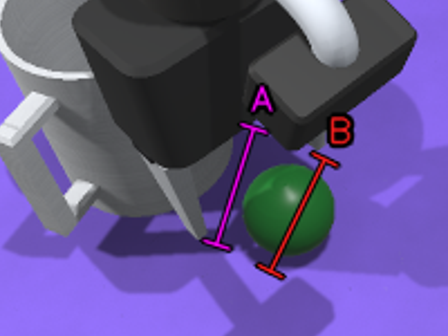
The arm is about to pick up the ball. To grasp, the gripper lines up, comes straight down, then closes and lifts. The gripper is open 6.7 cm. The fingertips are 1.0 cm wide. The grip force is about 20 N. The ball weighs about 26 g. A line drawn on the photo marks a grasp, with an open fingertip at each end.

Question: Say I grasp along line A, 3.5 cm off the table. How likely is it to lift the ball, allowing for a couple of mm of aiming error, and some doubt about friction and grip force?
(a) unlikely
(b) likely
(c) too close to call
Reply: a
